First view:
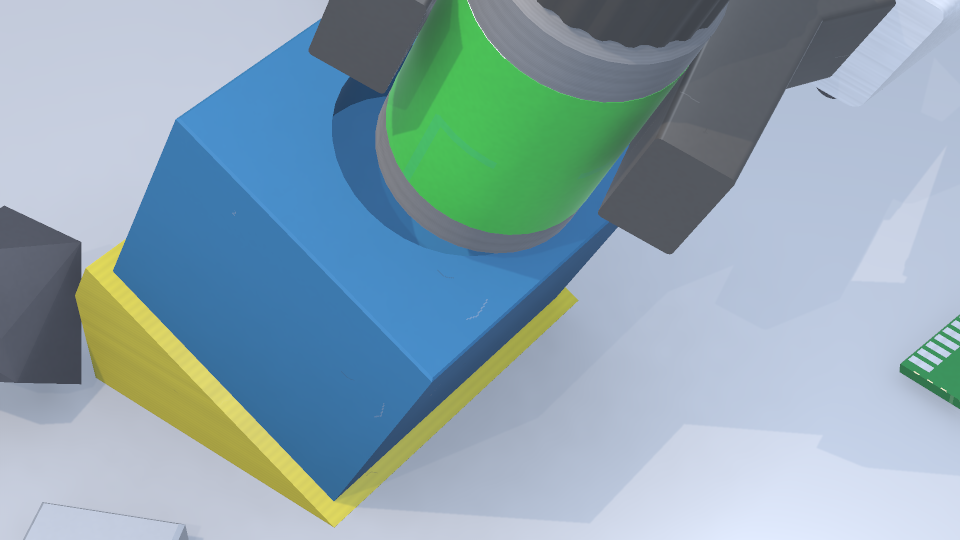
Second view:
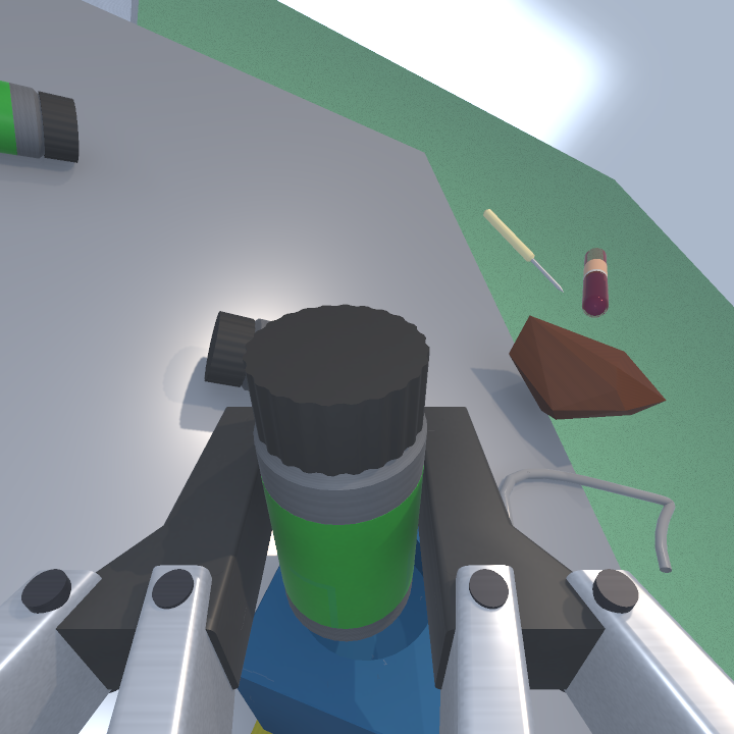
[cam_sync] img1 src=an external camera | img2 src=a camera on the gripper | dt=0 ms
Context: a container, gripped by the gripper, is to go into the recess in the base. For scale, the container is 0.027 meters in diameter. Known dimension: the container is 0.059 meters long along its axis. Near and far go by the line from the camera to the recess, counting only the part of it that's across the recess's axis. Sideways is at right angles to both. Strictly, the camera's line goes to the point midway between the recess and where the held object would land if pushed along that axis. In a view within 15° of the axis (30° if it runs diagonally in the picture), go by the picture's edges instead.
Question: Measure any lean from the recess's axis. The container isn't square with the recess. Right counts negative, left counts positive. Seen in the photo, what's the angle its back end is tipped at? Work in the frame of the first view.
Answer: 2°
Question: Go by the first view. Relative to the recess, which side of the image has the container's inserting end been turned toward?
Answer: Right
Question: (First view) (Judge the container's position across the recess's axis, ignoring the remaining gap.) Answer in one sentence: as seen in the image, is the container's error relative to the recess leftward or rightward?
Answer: Its error is rightward.
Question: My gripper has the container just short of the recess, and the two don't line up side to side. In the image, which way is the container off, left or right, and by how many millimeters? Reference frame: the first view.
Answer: Right, 4 mm
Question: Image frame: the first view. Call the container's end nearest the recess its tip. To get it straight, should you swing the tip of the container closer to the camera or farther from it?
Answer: closer
